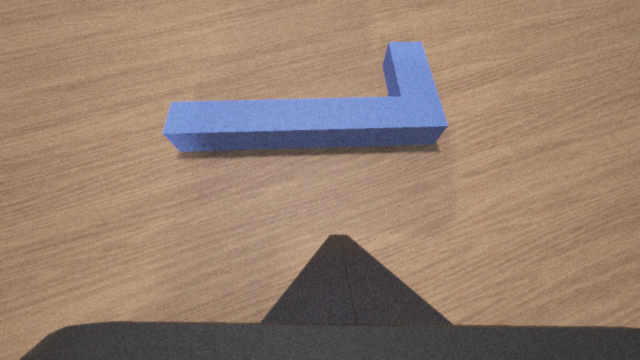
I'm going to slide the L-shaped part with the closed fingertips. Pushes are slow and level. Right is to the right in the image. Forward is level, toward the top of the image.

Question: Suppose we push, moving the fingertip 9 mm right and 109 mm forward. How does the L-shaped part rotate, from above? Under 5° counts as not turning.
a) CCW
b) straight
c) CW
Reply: a

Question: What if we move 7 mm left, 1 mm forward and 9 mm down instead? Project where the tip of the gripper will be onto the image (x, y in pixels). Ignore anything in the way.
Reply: [325, 237]

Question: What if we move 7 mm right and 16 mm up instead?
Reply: [355, 229]
